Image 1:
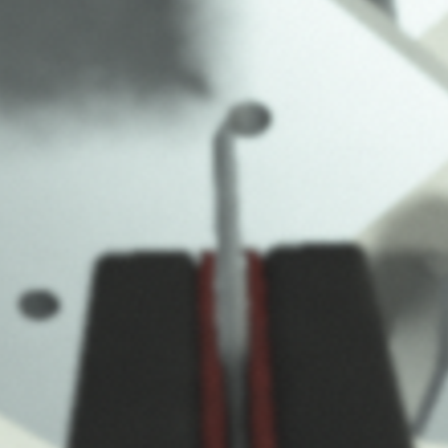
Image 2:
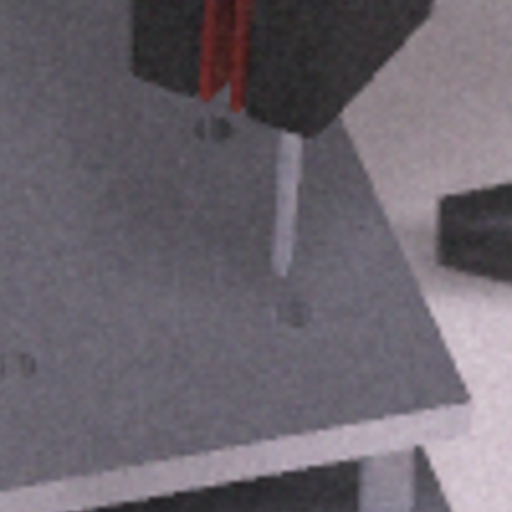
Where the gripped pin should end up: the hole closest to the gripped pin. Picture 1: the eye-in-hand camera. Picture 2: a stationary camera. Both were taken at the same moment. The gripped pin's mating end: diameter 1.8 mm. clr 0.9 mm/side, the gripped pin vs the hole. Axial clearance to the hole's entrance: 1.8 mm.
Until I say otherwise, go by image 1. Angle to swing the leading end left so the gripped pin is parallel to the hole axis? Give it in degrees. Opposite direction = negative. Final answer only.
1
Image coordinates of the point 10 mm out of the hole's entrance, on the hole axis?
[256, 208]
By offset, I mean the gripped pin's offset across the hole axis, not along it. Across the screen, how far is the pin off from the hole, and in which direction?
1.9 mm to the left
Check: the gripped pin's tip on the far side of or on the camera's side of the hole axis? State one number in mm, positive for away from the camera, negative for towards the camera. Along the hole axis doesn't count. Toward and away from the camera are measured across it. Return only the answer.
-1.3
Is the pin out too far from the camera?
No
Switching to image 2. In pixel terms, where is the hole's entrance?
[293, 314]
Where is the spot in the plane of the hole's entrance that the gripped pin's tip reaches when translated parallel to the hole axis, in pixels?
[279, 297]
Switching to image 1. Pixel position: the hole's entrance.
[249, 119]
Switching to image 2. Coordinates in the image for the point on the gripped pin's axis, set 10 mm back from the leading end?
[286, 187]
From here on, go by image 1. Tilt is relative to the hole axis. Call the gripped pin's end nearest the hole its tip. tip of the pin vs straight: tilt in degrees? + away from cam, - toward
+6°
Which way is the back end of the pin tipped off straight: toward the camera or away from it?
The back end is tipped toward the camera.
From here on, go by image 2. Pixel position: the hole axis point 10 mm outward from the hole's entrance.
[295, 227]
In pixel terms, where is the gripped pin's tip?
[279, 282]
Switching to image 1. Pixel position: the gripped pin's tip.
[222, 122]
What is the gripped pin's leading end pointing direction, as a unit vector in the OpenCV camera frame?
[-0.04, -0.69, 0.72]
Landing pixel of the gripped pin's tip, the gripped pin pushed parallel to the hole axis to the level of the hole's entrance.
[221, 107]
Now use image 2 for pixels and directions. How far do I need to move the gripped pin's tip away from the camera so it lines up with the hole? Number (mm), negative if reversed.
-2.0
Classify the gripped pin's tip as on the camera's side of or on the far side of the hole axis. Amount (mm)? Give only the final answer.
Far side, 2.0 mm
